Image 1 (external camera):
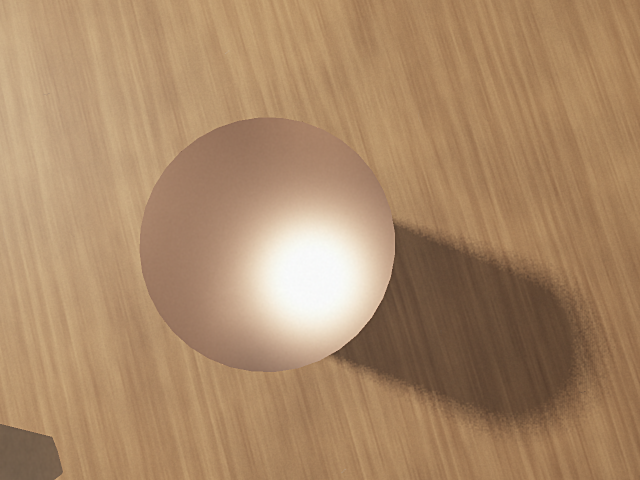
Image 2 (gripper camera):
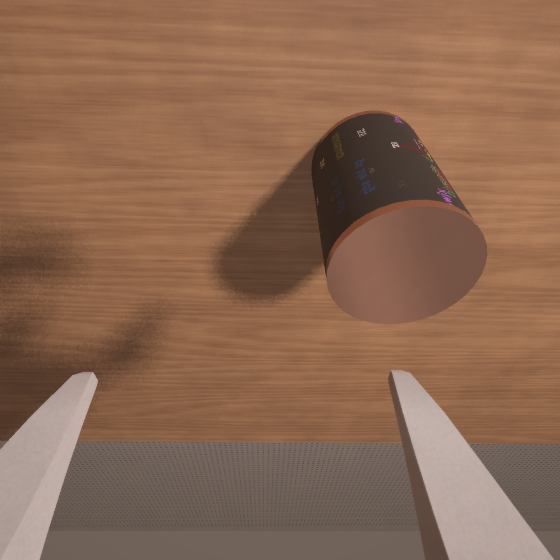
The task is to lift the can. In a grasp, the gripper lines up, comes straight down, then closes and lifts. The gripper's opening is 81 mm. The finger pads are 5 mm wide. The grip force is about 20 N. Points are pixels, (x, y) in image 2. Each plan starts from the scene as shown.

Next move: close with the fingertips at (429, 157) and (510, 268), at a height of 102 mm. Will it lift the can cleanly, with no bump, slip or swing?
No

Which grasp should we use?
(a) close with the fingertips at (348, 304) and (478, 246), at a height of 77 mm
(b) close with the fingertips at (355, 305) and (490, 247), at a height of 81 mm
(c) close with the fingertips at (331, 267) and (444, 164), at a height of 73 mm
(c)

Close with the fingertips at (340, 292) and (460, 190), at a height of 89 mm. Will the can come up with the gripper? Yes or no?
Yes
